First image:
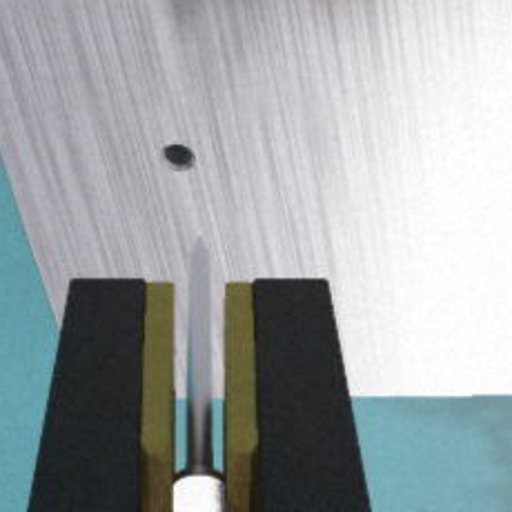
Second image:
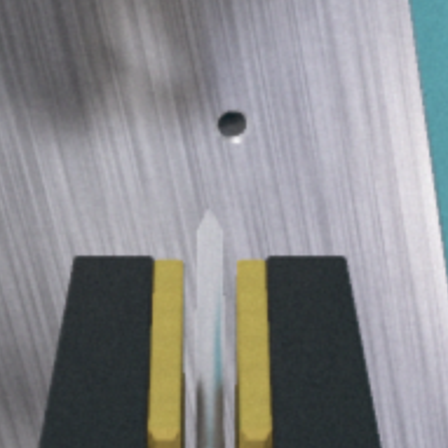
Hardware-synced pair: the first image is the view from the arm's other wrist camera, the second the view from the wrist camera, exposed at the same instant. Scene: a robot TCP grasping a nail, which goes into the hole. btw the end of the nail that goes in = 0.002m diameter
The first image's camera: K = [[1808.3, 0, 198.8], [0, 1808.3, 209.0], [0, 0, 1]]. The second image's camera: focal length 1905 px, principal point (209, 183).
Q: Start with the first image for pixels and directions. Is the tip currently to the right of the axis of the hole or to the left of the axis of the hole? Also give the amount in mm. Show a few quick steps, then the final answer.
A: Tip at (199, 237), hole at (177, 157)
Gap along the axis ≈ 11.0 mm
Pushed straight in, it lands at (215, 149)
Its miss has a component of 35.8 px right
Scale that way ≈ 11.37 px/mm
Offset = 35.8 / 11.37 = 3.1 mm
Answer: 3.1 mm right
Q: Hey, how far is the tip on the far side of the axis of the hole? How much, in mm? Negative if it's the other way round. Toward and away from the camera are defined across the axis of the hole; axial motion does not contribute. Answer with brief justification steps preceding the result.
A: The first image: tip at (199, 237), hole at (177, 157)
The second image: tip at (209, 209), hole at (232, 126)
Let g be the gap along the axis, d the offset away from the first image's camera, and s the offset to the right in the first image
s ≈ 3.2 mm
In the first image it looks 6.1 mm out along the axis: 0.68 g + 0.73 d - 0.01 s = 6.1
In the second image it looks 5.7 mm out along the axis: 0.48 g - 0.8 d - 0.36 s = 5.7
Solving: g = 11.1 mm, d = -1.9 mm
Answer: -1.9
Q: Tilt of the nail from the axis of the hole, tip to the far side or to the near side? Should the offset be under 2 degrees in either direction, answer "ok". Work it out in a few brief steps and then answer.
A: If it were straight, the nail would be seen about 46° from end-on
It's seen about 38° from end-on
Its back end leans 46 - 38 = 8° to the near side, so its tip points to the far side
Answer: far side
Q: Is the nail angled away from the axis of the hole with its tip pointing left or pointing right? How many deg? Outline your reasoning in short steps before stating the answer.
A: Tip at (199, 237)
20 mm back along its center line: (199, 401)
If it were straight, that would be at (164, 423)
The difference has a component of 29.7 px right
At about 13.34 px/mm, that's 29.7 / 13.34 = 2.2 mm
Its back end leans asin(2.2 / 20) = 6° that way, so its tip points left
Answer: 6 degrees left
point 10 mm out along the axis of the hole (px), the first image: (160, 237)
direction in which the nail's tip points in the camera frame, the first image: [0.00, -0.60, 0.80]
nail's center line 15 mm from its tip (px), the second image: (209, 334)
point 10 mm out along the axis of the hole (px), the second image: (250, 184)
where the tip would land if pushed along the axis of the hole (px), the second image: (192, 143)
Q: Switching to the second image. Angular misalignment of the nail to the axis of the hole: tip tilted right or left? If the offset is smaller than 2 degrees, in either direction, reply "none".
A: right
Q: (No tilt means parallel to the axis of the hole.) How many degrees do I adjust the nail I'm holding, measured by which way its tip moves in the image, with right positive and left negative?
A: -9°
